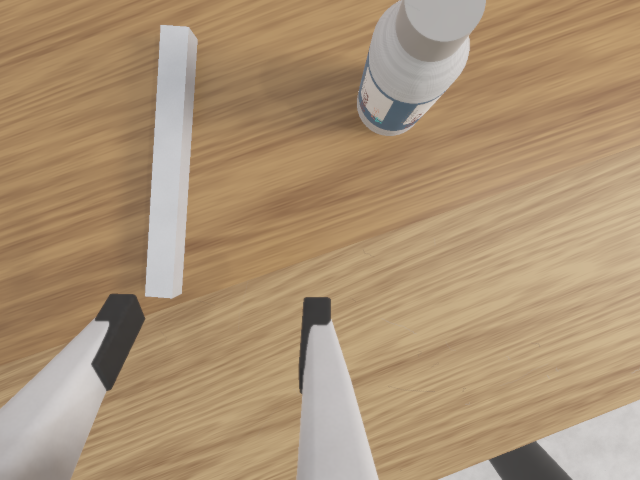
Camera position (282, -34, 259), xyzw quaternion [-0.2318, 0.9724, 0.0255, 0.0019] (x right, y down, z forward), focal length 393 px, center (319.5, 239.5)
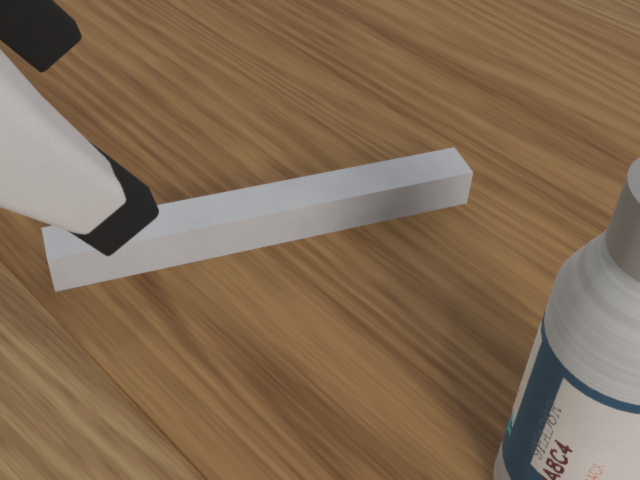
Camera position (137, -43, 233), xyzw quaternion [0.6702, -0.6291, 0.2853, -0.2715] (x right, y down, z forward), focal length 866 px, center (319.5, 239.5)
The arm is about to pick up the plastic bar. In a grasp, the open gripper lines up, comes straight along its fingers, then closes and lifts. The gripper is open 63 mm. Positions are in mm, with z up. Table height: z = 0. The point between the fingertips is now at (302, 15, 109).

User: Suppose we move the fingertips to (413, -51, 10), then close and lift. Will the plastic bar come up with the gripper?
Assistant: Yes.

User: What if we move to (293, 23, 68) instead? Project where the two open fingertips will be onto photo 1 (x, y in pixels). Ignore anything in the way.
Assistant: (189, 312) and (317, 314)

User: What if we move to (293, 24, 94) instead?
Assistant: (167, 328) and (315, 330)

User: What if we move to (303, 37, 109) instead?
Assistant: (115, 356) and (276, 359)

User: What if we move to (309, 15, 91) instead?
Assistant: (146, 291) and (292, 293)

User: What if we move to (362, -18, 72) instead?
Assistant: (94, 173) and (226, 174)

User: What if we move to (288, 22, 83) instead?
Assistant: (190, 323) and (329, 325)

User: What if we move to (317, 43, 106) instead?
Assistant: (80, 351) and (238, 354)

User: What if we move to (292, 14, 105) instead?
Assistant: (170, 316) and (328, 319)
